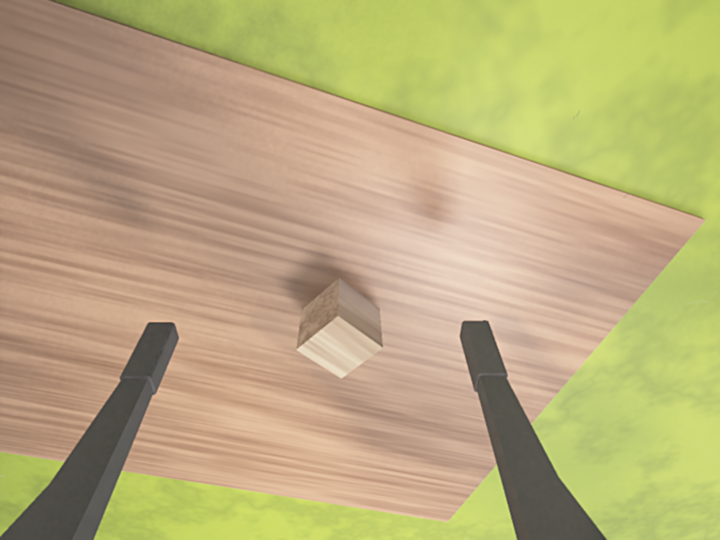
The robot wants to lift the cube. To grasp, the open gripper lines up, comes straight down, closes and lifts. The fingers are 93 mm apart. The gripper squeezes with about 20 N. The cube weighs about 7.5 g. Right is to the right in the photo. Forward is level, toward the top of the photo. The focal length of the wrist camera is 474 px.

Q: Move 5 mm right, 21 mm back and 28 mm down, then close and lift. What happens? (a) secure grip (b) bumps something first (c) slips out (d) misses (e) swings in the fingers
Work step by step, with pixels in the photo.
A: Open fingertips: (222, 322) and (453, 321)
Their height above the table: 9 mm
Way in: clear.
The fingers overlap it by 15 mm from their tips.
Width at the pads: 32 mm
Once gripped, the pads press on it head-on.
Weight: about 7.5 g
Center of mass: (340, 328), 1 mm horizontally from the middle of where it's gripped
The pads can hold that.
Answer: a
